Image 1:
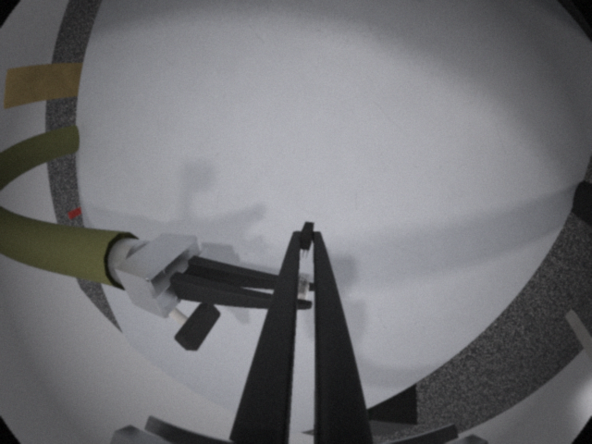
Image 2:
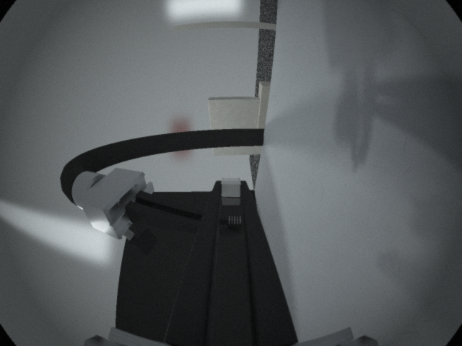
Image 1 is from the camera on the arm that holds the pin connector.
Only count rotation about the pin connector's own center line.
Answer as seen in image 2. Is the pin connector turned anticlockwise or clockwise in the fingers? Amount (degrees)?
10° anticlockwise

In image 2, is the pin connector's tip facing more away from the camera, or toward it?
toward

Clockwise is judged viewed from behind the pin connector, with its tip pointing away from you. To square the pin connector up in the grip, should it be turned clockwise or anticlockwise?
anticlockwise
